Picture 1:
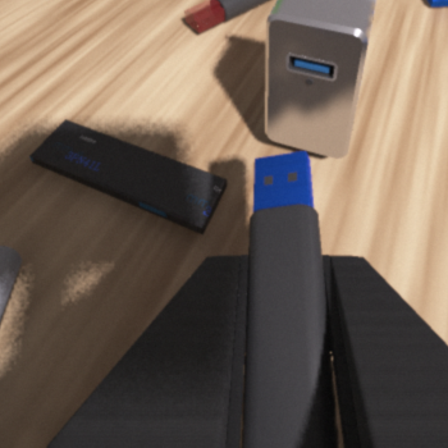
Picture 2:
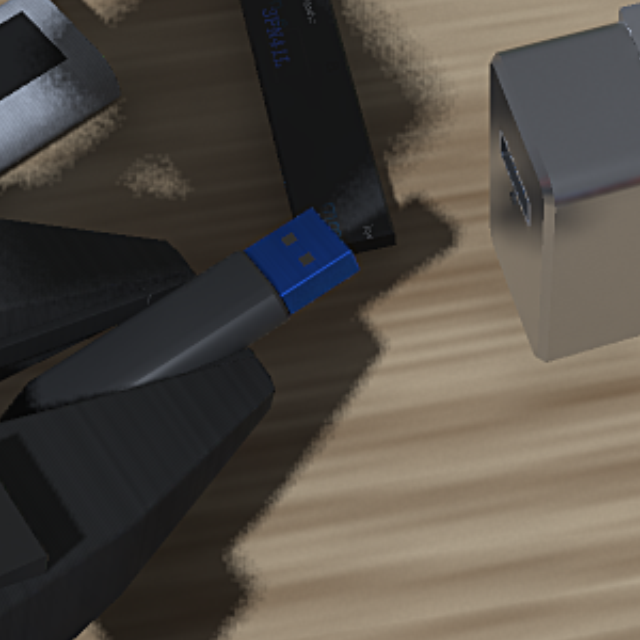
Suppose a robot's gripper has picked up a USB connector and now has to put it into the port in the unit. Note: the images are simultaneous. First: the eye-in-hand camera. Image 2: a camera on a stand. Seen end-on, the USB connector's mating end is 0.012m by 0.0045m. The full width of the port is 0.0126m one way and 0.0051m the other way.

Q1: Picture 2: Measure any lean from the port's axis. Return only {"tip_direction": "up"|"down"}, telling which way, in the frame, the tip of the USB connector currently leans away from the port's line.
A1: {"tip_direction": "up"}

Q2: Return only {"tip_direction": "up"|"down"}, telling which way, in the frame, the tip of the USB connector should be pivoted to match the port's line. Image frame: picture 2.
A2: {"tip_direction": "down"}

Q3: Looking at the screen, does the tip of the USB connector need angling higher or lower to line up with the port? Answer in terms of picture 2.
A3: Lower

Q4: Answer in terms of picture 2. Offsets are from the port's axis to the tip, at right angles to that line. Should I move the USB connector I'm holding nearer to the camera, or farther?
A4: I should move it nearer.

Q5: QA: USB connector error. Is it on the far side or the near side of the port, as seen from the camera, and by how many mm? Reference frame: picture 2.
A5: Far side, 4 mm

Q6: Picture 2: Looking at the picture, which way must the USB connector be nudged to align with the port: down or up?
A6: Up

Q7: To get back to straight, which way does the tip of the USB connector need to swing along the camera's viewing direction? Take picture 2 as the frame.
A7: Toward the camera
